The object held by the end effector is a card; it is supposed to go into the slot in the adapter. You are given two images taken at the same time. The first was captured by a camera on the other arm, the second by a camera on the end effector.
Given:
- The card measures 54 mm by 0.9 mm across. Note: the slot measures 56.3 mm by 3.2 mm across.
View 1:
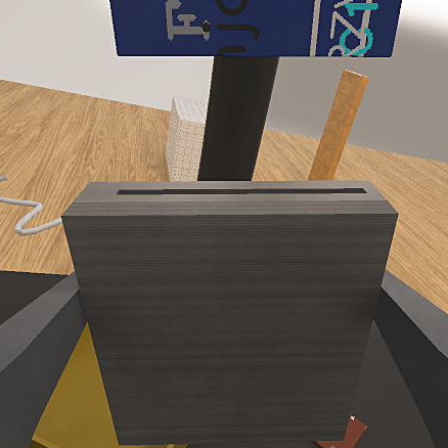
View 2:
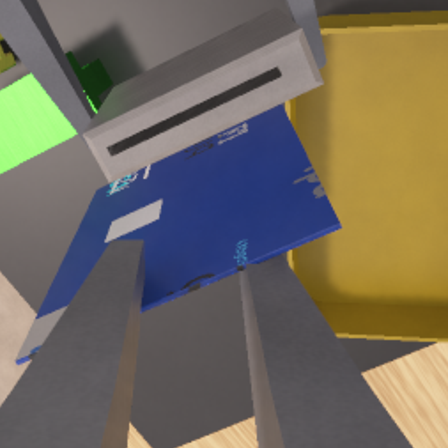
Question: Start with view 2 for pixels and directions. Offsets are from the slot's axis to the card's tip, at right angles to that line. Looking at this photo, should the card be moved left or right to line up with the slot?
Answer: It should be moved right.
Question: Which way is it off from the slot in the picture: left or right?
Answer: Left
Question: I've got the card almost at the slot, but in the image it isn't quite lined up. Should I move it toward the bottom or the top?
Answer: top
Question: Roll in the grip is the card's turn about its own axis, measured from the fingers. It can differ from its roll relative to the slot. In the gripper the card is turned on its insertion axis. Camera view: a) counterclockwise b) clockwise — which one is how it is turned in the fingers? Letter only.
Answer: a
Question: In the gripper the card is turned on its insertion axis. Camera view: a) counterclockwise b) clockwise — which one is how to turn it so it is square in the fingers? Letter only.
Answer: b
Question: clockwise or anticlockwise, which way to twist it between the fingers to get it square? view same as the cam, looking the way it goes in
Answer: clockwise
